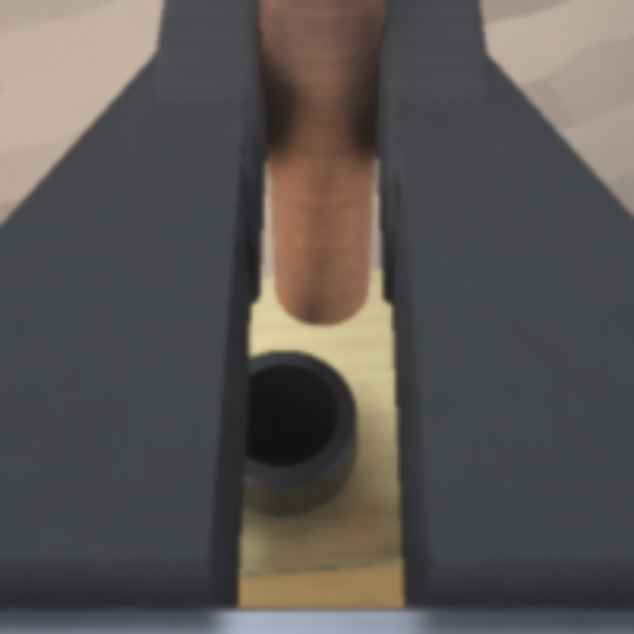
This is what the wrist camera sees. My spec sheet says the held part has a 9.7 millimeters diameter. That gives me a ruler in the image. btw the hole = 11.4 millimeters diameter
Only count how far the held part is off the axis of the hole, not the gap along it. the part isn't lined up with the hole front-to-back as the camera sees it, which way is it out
back, away from the camera
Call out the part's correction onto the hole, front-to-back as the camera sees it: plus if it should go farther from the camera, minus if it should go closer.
-9.4 mm
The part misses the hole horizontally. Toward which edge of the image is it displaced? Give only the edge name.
right
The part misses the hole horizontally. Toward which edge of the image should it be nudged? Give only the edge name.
left
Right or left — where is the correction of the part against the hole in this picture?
Left
